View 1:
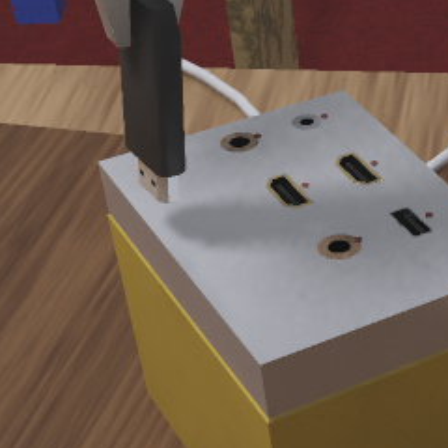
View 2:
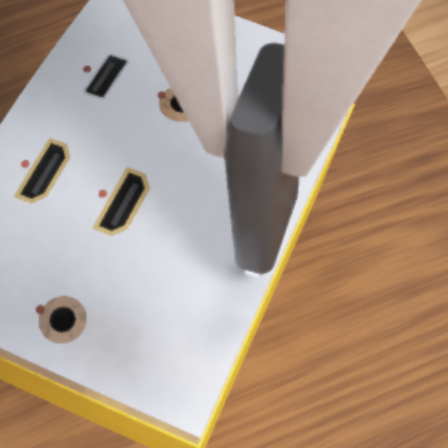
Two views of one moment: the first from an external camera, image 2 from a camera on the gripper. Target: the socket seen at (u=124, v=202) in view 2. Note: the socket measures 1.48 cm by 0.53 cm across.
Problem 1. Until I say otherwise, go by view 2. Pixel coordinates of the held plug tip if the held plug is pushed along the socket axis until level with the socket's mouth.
(261, 266)
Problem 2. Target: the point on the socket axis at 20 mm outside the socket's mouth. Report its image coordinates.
(116, 157)
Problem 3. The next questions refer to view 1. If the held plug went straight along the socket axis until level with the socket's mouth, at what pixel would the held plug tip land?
(164, 228)
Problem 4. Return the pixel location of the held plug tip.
(157, 191)
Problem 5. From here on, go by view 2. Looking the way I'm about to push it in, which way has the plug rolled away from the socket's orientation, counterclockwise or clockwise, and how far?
Counterclockwise, 5.6°.
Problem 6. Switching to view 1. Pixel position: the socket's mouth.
(287, 191)
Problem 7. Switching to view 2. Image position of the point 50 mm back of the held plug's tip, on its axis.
(267, 88)
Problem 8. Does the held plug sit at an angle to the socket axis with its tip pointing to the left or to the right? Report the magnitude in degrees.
Right, 6.5 degrees
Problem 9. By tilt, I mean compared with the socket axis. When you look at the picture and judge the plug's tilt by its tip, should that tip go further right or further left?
The tip should go further left.
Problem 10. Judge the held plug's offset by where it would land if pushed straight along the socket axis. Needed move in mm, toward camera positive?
-14.8 mm
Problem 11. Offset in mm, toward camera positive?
14.8 mm
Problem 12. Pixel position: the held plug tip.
(267, 246)
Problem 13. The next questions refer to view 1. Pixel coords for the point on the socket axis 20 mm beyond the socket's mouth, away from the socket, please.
(278, 124)
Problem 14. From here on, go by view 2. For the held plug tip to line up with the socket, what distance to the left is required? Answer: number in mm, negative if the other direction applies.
30.3
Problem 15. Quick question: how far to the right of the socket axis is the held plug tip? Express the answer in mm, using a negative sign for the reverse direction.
30.3
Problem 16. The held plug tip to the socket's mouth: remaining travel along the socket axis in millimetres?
11.0 mm
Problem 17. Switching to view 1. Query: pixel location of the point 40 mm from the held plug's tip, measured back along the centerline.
(149, 39)
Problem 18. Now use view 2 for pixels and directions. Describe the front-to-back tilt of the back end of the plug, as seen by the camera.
Leaning away from the camera
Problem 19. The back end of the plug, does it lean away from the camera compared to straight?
Yes
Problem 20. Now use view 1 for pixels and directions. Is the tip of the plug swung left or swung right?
It's swung left.
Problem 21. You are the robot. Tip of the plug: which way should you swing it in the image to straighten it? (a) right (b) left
a
